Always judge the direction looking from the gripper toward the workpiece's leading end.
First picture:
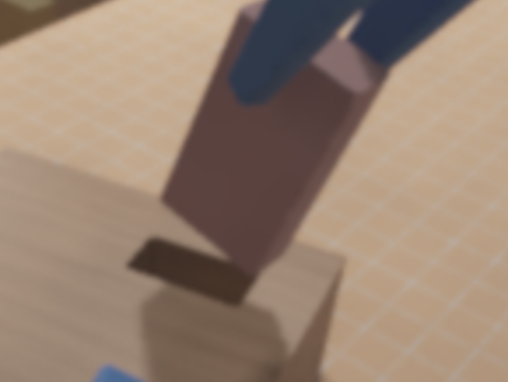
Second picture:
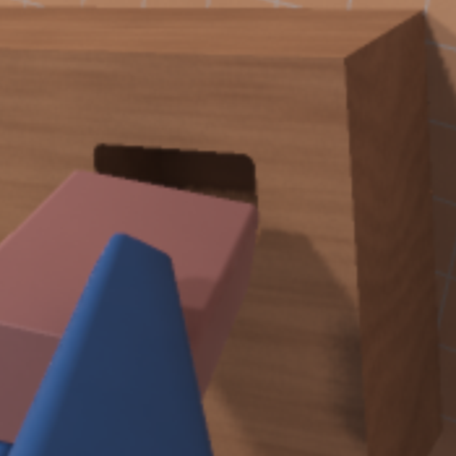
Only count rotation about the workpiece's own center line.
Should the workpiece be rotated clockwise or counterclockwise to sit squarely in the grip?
clockwise
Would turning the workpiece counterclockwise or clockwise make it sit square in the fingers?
clockwise
